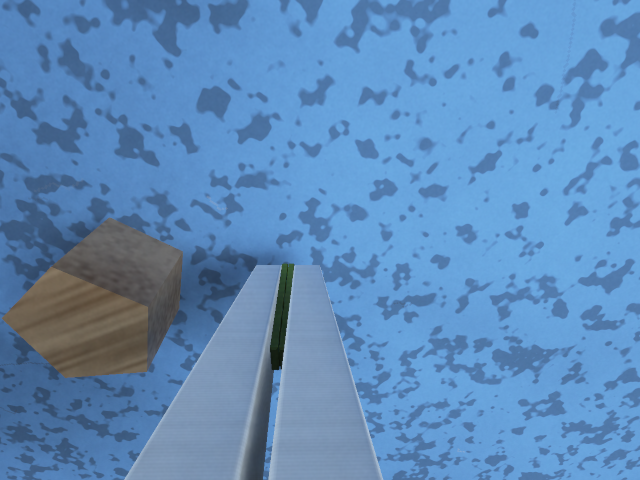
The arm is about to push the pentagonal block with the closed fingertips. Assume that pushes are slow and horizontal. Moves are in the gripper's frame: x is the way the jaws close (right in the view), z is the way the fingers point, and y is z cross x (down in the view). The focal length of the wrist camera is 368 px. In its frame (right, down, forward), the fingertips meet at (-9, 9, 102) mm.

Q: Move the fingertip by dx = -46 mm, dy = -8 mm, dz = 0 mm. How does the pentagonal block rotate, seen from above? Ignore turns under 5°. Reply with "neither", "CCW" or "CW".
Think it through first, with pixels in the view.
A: The push goes from (288, 272) to (113, 247).
In the view, it goes mostly left.
The center of mass is at (110, 298).
The push's line passes above the center of mass.
Pushing left, above the center of mass, turns it counterclockwise.
Answer: CCW

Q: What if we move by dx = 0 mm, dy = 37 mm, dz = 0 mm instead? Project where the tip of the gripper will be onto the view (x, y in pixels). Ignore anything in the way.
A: (293, 368)

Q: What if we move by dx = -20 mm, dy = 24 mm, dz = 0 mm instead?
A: (227, 337)
